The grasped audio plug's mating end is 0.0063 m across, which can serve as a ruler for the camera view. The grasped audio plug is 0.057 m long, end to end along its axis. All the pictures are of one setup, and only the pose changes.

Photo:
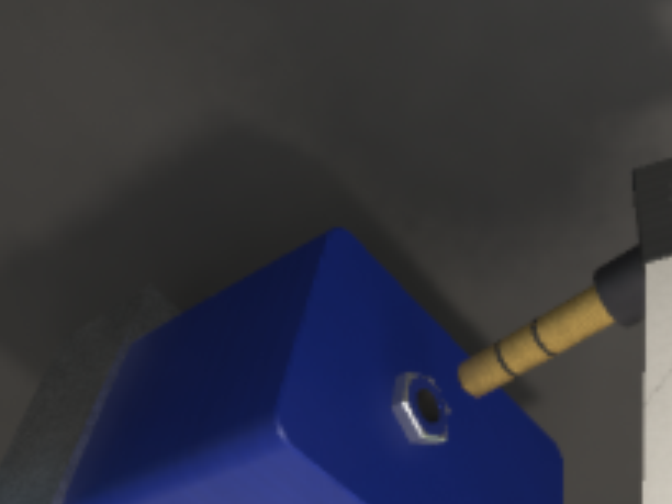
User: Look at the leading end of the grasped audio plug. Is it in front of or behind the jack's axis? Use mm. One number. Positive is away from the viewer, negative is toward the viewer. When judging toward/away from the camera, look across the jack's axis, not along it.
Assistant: -4.2

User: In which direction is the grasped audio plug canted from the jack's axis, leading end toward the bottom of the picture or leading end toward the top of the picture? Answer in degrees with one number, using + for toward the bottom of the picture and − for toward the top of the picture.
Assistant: +5.7

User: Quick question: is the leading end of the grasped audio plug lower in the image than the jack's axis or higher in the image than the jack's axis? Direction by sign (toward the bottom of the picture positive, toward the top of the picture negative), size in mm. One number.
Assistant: -1.3
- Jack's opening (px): (428, 406)
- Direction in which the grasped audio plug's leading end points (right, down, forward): [-0.75, 0.49, 0.45]

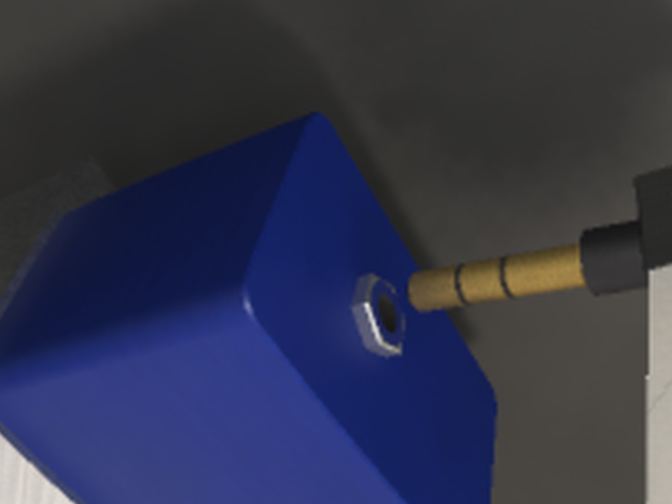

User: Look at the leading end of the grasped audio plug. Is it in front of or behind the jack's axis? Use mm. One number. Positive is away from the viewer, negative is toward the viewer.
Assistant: -0.3

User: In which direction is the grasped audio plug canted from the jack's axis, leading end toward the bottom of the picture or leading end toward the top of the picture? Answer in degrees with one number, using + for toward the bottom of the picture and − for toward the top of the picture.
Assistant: -5.4

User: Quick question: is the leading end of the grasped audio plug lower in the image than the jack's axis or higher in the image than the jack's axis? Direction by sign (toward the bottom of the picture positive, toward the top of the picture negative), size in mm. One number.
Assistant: -2.0
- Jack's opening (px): (387, 313)
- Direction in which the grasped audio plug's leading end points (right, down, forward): [-0.91, 0.17, 0.37]

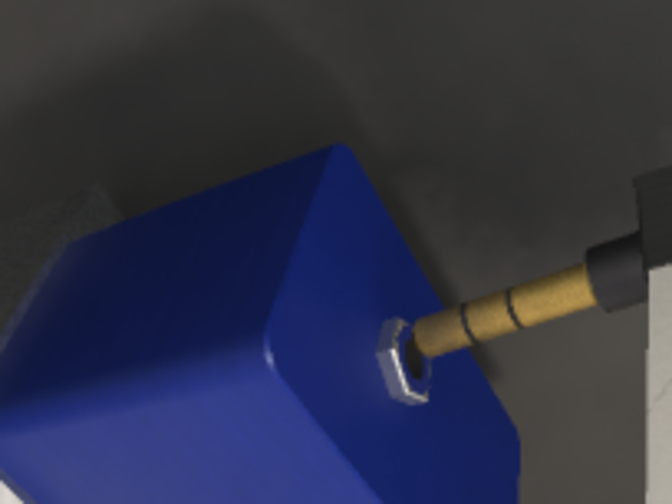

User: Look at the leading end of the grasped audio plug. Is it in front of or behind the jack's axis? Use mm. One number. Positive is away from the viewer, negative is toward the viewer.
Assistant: +3.1

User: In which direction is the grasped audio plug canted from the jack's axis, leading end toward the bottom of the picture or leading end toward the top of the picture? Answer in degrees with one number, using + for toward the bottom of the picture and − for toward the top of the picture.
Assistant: +3.5

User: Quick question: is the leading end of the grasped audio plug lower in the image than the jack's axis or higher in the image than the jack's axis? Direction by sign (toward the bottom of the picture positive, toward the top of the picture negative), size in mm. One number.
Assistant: -2.7
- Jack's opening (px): (414, 359)
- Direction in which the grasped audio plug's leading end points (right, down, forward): [-0.90, 0.32, 0.30]

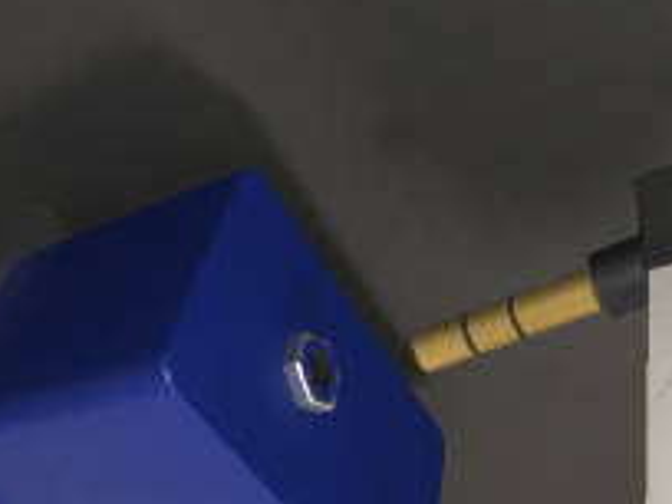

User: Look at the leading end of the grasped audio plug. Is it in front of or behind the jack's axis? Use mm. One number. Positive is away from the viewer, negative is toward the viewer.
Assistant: -2.5

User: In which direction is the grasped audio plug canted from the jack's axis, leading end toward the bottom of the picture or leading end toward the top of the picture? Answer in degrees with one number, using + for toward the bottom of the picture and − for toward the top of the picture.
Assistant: +5.5

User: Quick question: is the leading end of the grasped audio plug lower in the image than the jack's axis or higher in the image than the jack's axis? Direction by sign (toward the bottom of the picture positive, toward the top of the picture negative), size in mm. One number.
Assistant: +1.3
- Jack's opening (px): (320, 370)
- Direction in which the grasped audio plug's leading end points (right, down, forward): [-0.90, 0.36, 0.24]

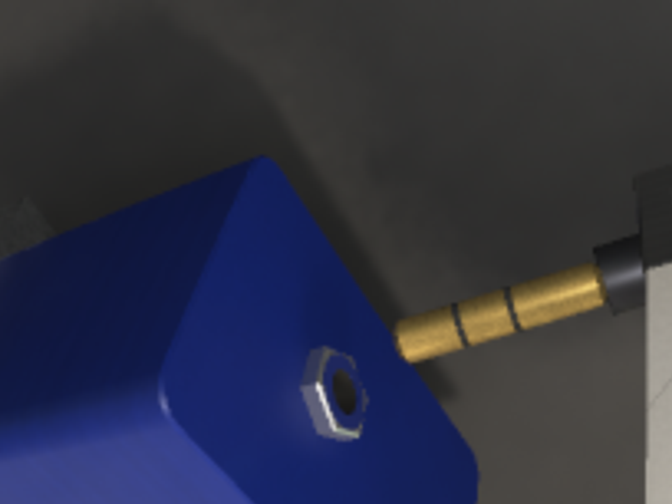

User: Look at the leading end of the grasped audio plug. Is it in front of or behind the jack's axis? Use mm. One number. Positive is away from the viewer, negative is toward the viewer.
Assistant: +4.9

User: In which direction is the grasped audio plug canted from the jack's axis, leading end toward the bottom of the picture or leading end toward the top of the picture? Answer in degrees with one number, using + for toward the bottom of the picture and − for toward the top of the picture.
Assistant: +2.4

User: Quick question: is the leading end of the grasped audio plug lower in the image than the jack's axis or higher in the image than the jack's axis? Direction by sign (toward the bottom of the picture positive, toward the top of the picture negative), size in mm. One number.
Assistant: -4.7
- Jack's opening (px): (344, 391)
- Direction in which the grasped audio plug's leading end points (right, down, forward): [-0.95, 0.30, 0.03]

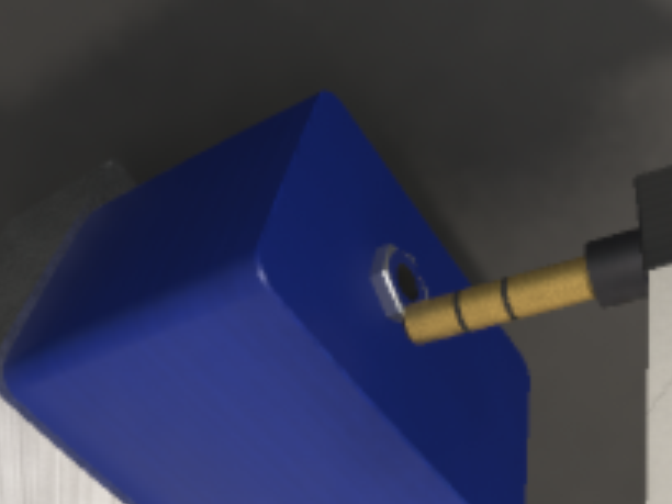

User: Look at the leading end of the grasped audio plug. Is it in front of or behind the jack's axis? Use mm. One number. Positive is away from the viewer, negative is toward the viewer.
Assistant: -9.2

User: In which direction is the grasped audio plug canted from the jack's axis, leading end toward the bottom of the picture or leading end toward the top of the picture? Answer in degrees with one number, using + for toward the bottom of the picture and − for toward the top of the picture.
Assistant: -4.2

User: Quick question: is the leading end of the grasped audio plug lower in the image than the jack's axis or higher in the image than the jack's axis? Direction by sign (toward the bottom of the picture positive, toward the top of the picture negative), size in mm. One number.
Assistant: +6.5
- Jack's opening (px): (407, 282)
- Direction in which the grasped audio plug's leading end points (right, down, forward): [-0.93, 0.27, 0.25]

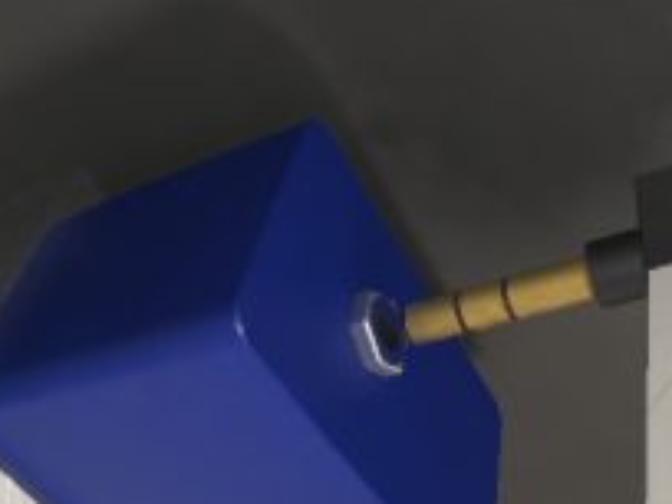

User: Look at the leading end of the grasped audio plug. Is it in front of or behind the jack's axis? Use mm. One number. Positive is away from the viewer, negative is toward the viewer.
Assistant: 0.0

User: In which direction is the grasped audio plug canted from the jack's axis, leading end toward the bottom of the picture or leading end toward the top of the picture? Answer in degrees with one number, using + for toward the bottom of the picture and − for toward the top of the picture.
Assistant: 0.0

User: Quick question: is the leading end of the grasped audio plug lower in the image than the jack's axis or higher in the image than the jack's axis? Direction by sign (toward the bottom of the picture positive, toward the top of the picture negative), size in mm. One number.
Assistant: 0.0
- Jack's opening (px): (388, 331)
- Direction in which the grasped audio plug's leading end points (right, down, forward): [-0.93, 0.27, 0.25]

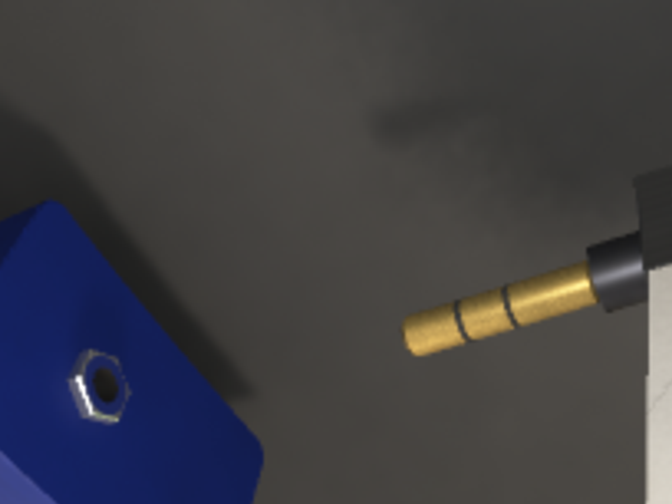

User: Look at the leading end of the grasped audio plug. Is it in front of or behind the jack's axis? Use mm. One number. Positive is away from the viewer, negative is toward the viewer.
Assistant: +1.9

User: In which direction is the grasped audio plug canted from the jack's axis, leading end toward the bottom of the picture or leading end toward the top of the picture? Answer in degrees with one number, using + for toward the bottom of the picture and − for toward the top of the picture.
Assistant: +1.9

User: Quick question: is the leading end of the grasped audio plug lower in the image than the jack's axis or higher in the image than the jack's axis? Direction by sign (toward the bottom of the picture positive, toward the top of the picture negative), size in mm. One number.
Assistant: +4.9
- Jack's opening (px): (105, 385)
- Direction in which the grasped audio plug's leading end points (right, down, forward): [-0.93, 0.30, 0.20]
